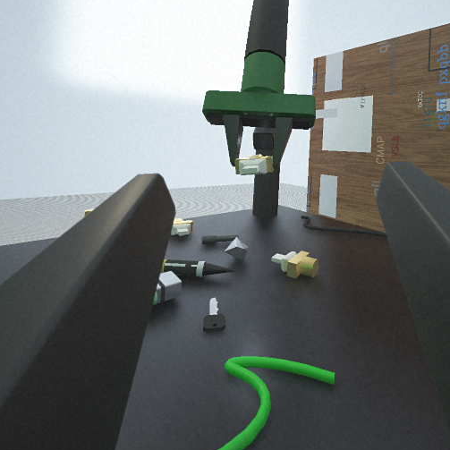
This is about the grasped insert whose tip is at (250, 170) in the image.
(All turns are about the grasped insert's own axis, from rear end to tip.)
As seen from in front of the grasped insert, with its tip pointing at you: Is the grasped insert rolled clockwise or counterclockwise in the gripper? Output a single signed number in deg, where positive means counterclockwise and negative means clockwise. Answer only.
7
